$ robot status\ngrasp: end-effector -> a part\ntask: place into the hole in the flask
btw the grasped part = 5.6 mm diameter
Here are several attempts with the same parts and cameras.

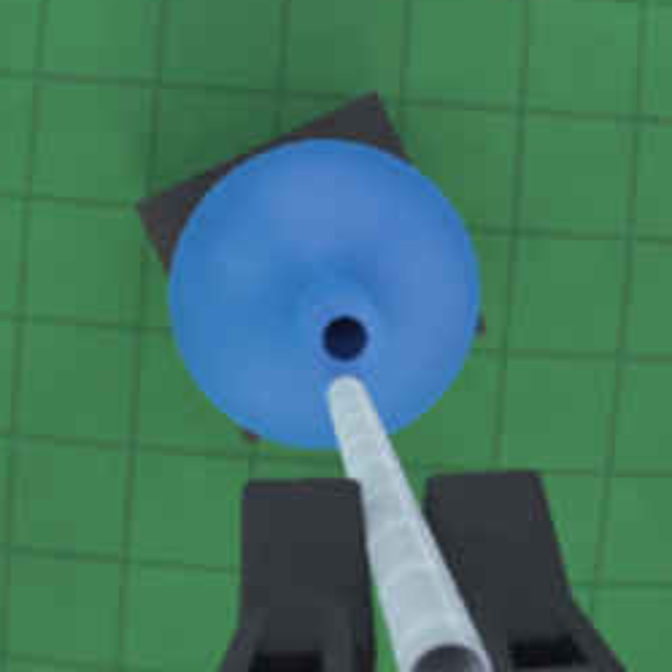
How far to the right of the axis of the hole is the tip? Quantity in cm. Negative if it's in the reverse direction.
0.02
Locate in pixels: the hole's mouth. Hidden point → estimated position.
(345, 338)
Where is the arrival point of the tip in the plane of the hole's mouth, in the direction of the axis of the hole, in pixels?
(345, 393)

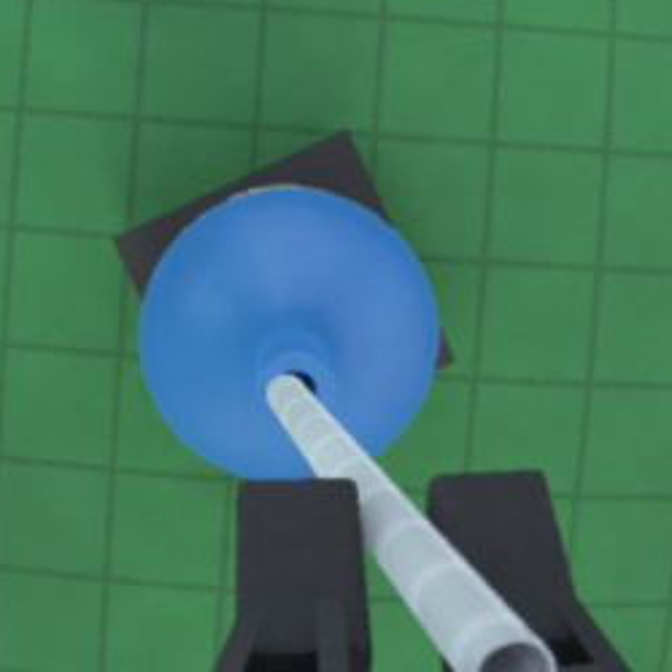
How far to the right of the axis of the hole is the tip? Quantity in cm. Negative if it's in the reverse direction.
-0.17
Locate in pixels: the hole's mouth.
(295, 392)
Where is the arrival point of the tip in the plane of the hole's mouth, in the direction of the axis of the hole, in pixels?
(284, 381)

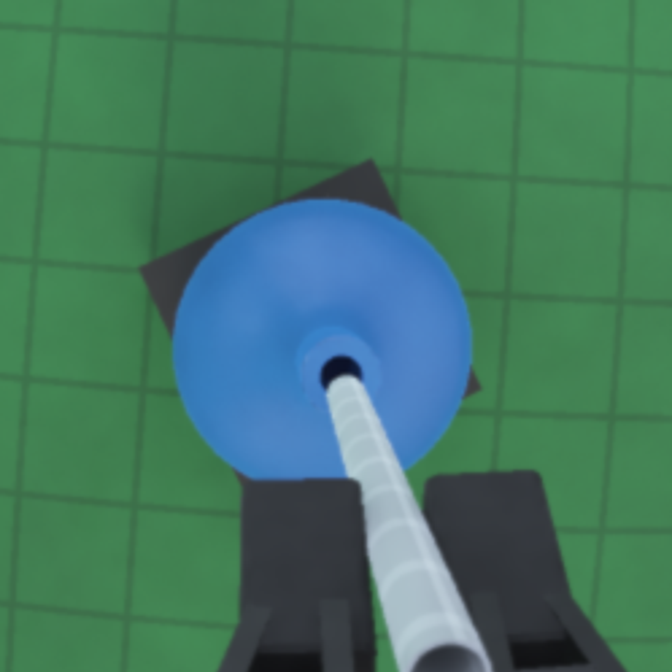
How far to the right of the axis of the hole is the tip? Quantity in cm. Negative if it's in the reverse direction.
0.01
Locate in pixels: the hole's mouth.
(341, 376)
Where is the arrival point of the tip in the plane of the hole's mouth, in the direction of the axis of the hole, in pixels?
(342, 388)

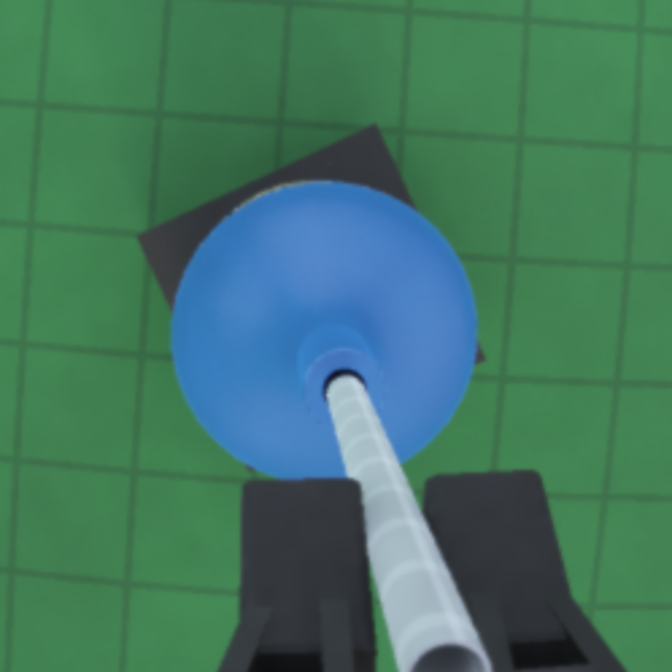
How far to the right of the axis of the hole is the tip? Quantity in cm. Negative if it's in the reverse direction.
0.00
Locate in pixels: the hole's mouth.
(344, 390)
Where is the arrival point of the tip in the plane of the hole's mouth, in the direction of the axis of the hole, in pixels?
(344, 390)

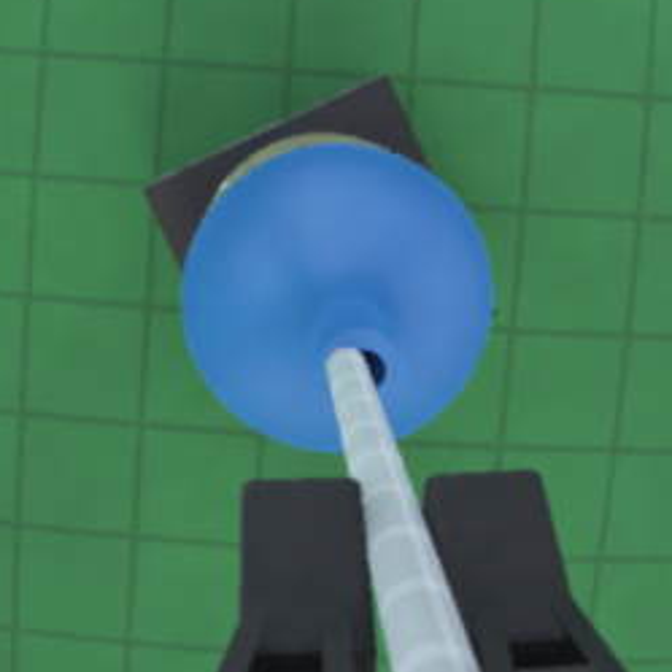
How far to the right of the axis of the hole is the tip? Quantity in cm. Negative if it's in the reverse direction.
-0.25
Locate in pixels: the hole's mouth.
(362, 371)
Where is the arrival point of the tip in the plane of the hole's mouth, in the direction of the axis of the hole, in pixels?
(346, 366)

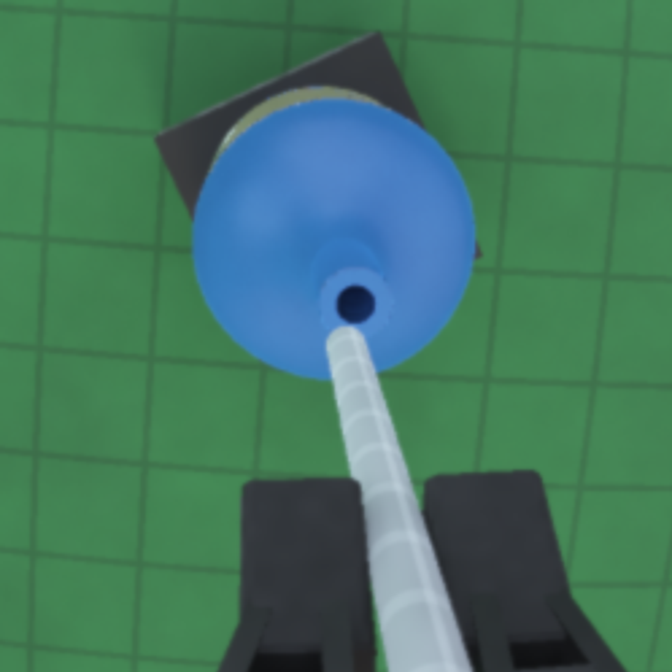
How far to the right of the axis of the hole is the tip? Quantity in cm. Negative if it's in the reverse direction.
-0.33
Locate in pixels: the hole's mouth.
(355, 304)
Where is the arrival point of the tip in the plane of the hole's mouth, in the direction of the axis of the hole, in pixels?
(336, 306)

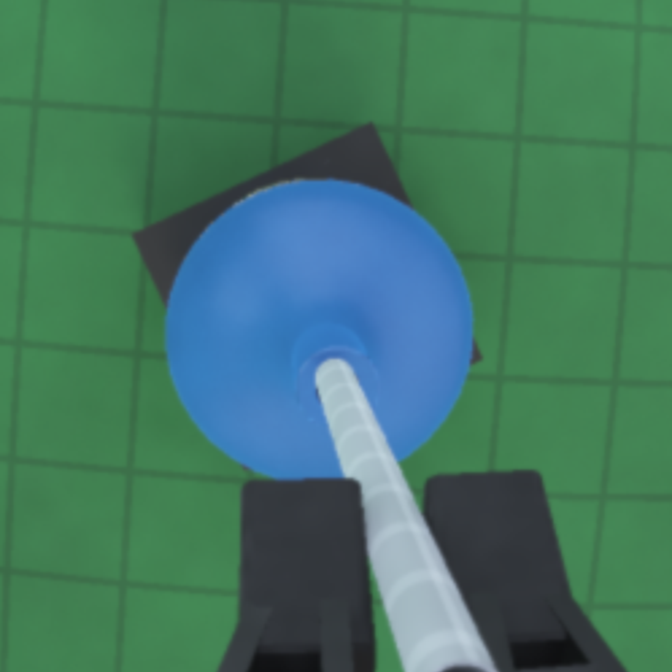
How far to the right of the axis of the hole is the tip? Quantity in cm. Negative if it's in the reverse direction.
-0.07
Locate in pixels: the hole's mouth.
(337, 388)
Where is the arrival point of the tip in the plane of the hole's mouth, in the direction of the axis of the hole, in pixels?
(333, 374)

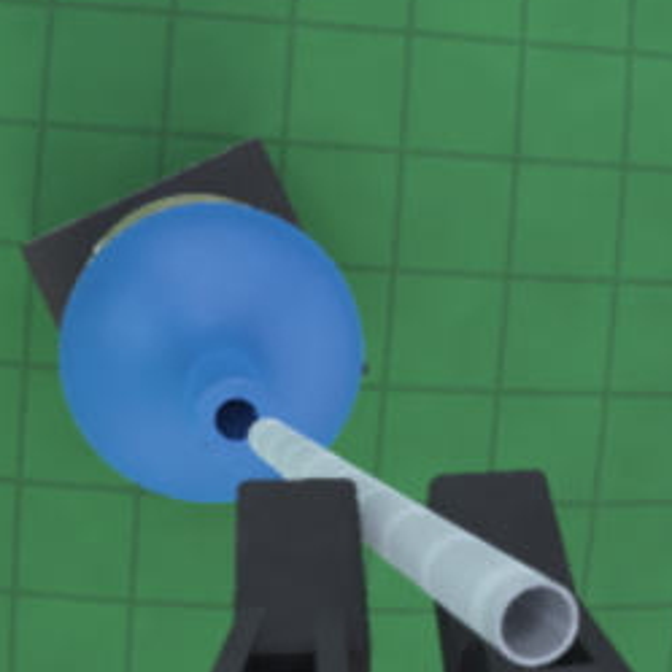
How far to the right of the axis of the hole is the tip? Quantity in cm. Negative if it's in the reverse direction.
0.39
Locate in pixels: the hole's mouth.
(236, 419)
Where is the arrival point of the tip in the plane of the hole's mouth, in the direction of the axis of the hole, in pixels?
(262, 426)
